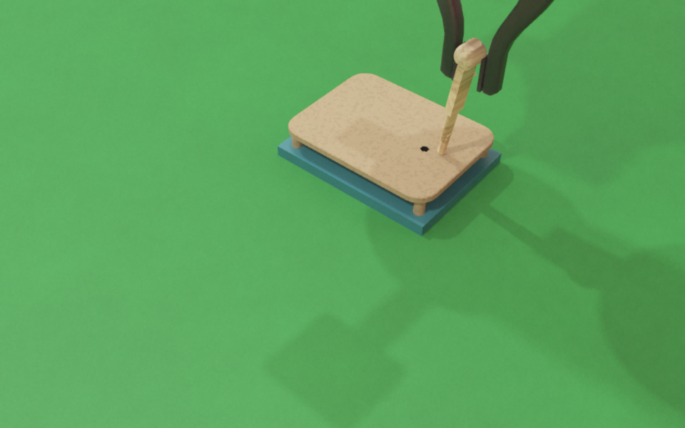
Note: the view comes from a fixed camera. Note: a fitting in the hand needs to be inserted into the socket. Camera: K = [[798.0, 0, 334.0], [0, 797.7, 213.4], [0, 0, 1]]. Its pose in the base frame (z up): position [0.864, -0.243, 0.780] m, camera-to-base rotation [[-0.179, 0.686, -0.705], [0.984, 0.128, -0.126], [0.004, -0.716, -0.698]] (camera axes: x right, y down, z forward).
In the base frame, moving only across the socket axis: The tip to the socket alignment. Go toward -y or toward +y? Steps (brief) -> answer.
Move to the right ≈ -7.4 mm, along [-0.02, 1.00, 0.00]
Move further from the camera ≈ 2.2 mm, along [-1.00, -0.02, 0.00]
y: -7.4 × 1.0 + 2.2 × -0.02 = -7.4 mm
Answer: -y

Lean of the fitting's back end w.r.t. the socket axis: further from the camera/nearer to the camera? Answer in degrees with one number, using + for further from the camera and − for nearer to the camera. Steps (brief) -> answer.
If it were straight, the fitting would be seen about 51° from end-on
It's seen about 34° from end-on
Its back end leans 51 - 34 = 17° nearer to the camera, so its tip points further from the camera
Answer: -17

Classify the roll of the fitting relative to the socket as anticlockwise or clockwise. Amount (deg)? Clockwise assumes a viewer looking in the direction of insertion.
Can't tell exactly from this view: somewhere between 30° clockwise and 14° anticlockwise. I'd look again from closer, or from another side.

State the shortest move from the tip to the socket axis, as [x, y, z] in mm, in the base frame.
[-2.0, -7.5, 0.0]

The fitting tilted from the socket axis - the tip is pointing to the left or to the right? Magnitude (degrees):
Left, 5°

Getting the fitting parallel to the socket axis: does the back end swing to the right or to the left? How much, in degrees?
Left, 5°

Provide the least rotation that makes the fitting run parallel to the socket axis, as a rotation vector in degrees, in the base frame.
[5, -17, 0]

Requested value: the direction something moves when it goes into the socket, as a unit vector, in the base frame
[0.00, 0.00, -1.00]
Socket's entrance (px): (424, 148)
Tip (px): (441, 151)
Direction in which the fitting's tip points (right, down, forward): [-0.04, 0.47, 0.88]
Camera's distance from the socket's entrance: 35.9 cm
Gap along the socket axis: 1.3 mm
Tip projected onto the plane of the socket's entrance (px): (441, 153)
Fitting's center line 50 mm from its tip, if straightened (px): (453, 54)
